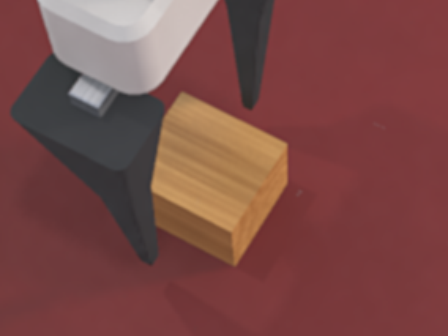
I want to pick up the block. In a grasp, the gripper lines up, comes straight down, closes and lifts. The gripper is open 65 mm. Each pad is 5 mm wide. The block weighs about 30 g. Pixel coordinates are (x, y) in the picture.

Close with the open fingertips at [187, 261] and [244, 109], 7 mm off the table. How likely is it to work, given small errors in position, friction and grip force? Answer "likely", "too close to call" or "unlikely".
likely
